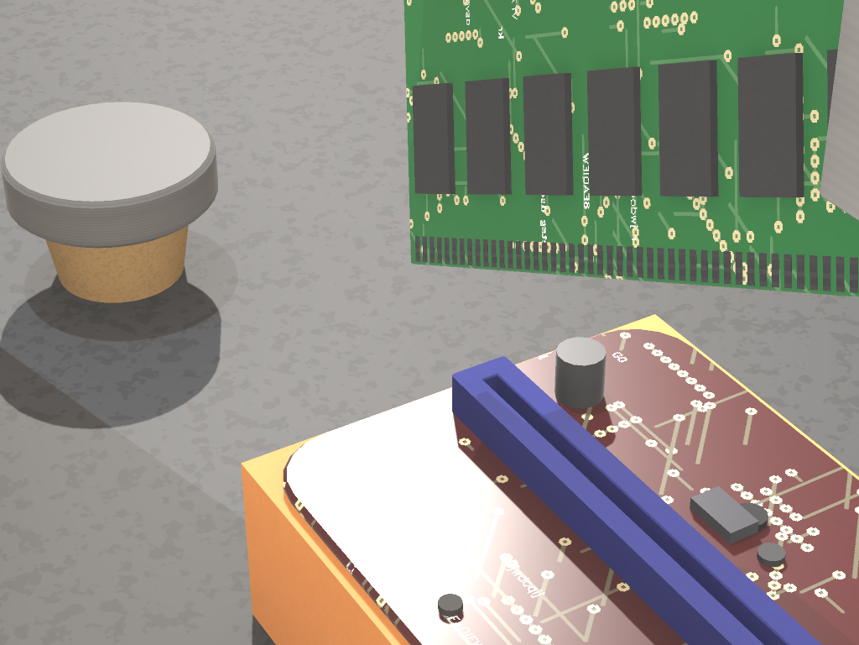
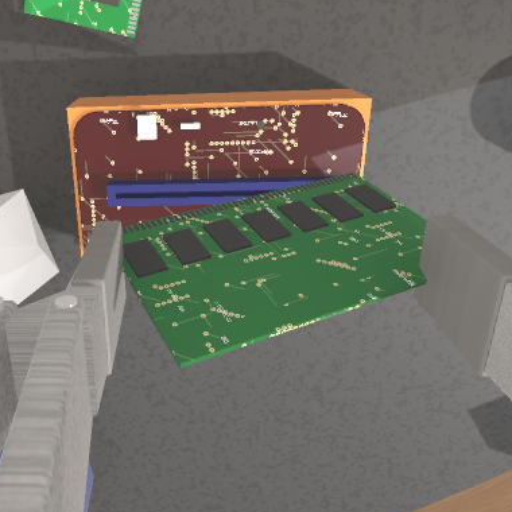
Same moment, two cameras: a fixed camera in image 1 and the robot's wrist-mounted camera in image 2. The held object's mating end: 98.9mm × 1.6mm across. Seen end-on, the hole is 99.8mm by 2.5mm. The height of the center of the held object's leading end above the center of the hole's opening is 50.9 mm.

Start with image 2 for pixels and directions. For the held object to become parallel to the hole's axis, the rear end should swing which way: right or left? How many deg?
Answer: left, 20.3°
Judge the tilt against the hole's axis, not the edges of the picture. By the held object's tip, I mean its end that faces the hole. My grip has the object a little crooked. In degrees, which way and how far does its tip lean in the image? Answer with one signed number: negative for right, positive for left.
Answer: 20.3°
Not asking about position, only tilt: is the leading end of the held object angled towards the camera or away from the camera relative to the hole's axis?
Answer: towards
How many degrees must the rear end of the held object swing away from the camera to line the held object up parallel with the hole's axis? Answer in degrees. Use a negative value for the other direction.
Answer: -21.3
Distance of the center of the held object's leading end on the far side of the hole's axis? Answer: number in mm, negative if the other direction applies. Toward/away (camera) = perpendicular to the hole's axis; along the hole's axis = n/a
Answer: -14
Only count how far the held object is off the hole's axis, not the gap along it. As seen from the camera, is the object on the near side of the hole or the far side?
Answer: near
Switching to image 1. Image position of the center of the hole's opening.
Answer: [684, 558]
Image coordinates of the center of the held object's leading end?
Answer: [622, 278]
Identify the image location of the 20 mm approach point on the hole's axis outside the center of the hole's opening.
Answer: [694, 443]
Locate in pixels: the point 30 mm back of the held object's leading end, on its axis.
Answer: [618, 25]
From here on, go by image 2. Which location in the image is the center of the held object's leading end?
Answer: [238, 201]
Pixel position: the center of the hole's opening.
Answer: [227, 193]
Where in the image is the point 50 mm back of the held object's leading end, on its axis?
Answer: [333, 292]
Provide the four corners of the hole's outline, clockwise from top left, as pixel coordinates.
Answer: [119, 193], [338, 188], [337, 194], [119, 198]
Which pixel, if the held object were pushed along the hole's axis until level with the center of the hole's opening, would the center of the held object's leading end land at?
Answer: [226, 162]
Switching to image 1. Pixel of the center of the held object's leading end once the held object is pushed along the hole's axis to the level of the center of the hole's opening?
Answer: [602, 596]
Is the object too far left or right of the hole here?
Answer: left
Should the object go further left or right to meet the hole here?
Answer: right
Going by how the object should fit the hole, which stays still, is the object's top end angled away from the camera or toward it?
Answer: The top end is angled 28.7 degrees away from the camera.
